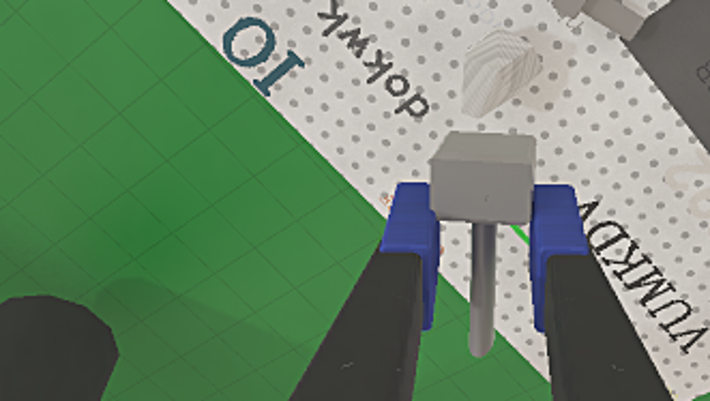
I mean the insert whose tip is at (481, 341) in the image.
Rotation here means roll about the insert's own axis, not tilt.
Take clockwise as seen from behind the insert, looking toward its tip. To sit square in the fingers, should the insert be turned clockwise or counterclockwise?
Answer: counterclockwise
